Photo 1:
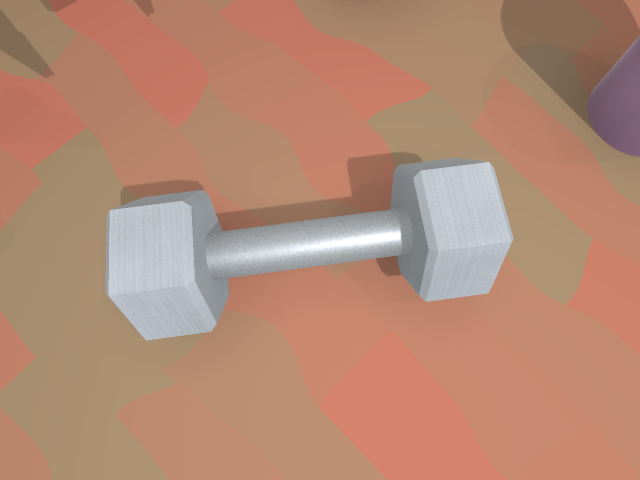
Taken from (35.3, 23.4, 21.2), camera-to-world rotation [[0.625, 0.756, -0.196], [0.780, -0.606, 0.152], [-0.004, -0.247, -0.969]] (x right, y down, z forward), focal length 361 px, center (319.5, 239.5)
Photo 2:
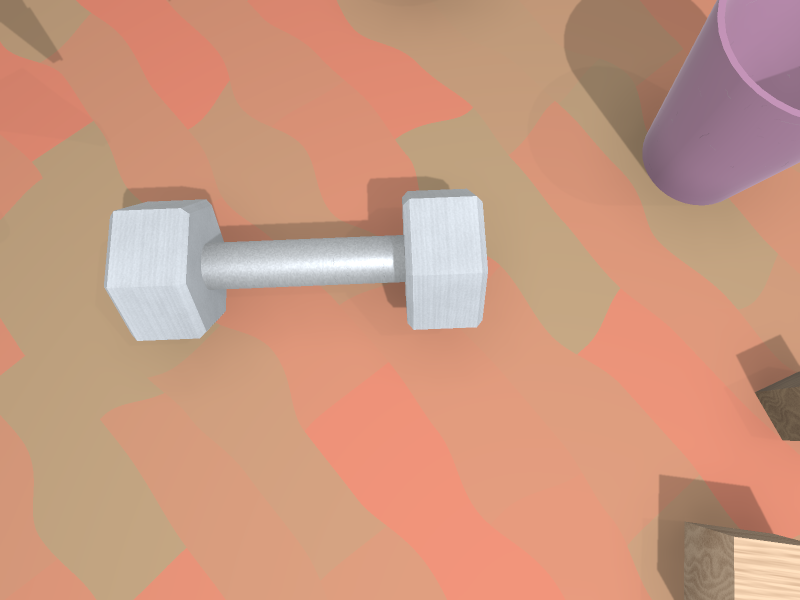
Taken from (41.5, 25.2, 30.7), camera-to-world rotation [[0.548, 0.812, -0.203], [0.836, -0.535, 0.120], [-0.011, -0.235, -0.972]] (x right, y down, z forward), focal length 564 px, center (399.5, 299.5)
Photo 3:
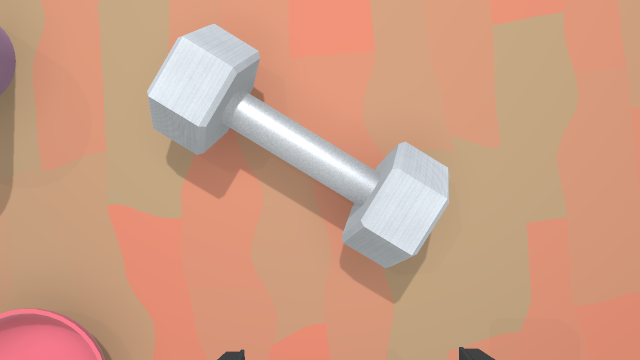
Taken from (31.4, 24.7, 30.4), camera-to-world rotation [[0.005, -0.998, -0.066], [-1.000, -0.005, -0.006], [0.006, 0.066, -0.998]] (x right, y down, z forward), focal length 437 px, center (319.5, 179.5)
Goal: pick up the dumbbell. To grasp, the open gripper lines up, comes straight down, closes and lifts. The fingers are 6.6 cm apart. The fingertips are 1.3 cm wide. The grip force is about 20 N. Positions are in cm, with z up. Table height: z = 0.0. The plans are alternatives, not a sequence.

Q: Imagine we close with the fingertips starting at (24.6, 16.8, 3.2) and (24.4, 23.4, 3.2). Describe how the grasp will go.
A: It slips out of the fingers as they lift.

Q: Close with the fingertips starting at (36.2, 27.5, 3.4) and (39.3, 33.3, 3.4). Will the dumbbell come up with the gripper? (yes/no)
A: no
